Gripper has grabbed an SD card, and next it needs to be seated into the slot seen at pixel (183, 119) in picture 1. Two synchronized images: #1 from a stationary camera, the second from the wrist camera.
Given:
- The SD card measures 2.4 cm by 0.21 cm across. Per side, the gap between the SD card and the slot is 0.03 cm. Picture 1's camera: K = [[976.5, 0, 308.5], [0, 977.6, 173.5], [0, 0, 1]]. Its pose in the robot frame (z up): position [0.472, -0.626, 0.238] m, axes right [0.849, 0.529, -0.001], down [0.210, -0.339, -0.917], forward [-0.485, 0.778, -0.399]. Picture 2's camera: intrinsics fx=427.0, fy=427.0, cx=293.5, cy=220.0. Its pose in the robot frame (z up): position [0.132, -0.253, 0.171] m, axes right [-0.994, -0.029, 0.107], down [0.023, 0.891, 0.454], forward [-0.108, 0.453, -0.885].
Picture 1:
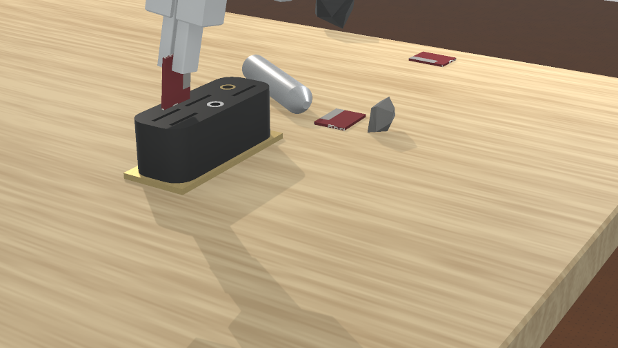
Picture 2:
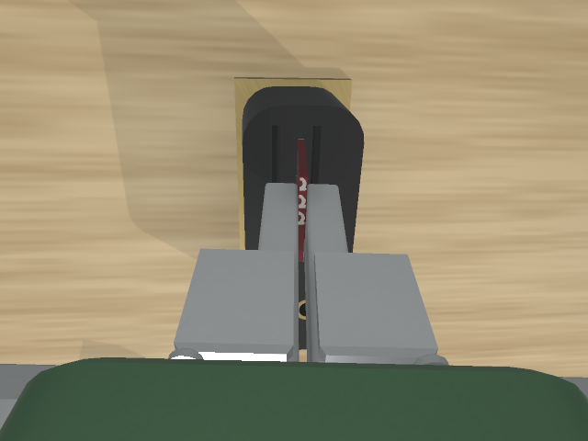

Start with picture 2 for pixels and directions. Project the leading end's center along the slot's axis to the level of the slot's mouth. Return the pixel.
(297,167)
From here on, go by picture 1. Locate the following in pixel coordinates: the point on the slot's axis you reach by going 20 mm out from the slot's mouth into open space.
(182,86)
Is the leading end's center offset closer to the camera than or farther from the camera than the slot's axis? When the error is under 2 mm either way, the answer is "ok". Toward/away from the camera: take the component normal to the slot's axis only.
Farther
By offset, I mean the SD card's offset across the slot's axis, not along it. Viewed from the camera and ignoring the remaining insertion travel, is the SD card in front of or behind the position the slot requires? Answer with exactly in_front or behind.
behind
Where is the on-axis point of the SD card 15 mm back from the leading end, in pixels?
(176,80)
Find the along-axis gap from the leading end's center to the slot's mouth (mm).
7.4
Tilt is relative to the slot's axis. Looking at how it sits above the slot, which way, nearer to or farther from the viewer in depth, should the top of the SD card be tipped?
Away from the viewer
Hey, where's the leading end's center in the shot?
(175,104)
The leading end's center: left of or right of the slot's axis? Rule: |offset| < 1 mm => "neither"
Left
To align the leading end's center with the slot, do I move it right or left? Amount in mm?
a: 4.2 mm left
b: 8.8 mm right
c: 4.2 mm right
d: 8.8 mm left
c
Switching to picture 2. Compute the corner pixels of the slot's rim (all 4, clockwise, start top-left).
(272,125), (280,125), (279,196), (271,196)
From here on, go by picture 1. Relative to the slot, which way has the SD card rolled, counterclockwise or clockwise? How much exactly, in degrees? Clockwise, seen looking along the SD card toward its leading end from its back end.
0°
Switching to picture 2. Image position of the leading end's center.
(299,175)
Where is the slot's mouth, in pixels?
(275,162)
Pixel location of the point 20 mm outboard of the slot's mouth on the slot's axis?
(280,185)
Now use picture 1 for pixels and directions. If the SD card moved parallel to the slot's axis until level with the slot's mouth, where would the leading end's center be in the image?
(176,115)
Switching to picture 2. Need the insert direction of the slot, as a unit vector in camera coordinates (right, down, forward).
[-0.11, -0.45, 0.88]
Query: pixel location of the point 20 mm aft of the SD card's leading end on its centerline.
(300,201)
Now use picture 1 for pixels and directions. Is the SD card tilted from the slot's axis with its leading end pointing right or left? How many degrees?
5° left
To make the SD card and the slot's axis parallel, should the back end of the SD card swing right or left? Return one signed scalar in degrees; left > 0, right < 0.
5
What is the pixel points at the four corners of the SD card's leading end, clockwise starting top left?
(161,109), (187,97), (189,98), (164,110)
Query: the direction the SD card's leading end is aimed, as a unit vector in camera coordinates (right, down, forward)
[-0.09, 0.89, 0.45]
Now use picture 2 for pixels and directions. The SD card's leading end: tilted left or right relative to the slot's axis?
Right
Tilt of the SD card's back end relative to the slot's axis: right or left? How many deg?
6° left
